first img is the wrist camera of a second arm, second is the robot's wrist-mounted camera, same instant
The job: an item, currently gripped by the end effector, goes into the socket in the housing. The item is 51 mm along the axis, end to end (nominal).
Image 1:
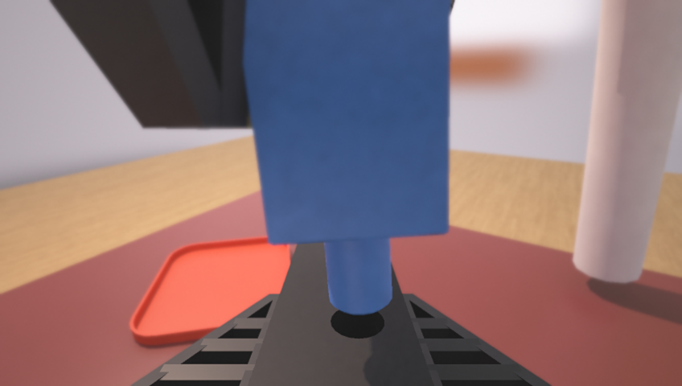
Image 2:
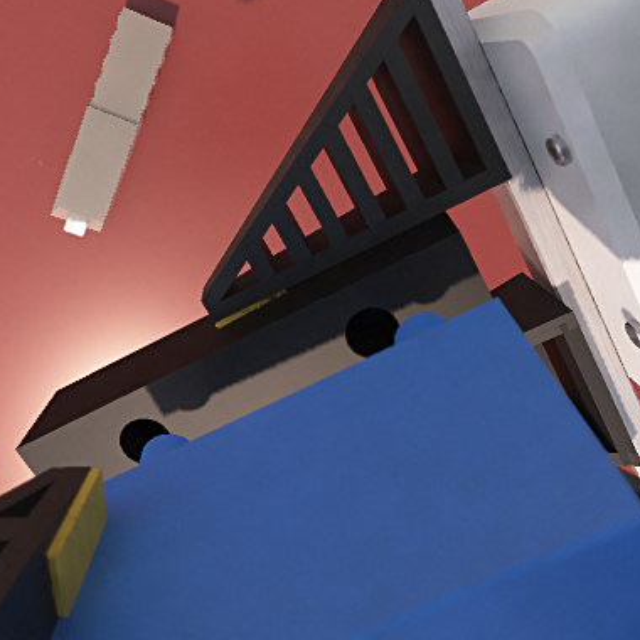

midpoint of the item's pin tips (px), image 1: (355, 239)
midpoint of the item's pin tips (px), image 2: (294, 397)
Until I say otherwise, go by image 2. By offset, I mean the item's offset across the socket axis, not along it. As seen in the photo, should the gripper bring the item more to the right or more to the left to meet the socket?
It should bring it more to the left.
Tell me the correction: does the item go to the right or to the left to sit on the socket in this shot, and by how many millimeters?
To the left, 6.2 millimeters
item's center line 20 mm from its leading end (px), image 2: (297, 487)
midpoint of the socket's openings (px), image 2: (256, 389)
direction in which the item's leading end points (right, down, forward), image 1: [0.07, 0.97, 0.24]
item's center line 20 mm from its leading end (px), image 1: (349, 142)
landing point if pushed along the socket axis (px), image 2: (295, 368)
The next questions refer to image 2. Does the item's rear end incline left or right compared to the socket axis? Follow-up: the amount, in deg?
3 deg right
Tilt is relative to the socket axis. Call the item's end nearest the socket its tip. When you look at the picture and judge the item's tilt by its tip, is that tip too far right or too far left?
The tip is too far left.
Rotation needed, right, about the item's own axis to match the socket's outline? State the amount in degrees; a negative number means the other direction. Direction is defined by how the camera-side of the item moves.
-1
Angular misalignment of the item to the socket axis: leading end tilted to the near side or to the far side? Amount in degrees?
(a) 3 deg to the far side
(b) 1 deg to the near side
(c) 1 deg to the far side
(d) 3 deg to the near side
d
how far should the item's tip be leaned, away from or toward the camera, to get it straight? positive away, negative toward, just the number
+3°
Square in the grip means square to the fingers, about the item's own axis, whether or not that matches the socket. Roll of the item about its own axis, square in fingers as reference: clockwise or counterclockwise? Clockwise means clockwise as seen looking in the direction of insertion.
counterclockwise
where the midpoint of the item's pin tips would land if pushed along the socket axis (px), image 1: (355, 280)
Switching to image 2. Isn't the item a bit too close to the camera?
Yes
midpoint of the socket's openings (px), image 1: (352, 264)
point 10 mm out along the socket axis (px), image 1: (353, 224)
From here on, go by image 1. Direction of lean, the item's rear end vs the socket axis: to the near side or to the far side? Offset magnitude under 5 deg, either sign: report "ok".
ok
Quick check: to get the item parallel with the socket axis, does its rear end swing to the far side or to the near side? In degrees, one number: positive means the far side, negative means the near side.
1
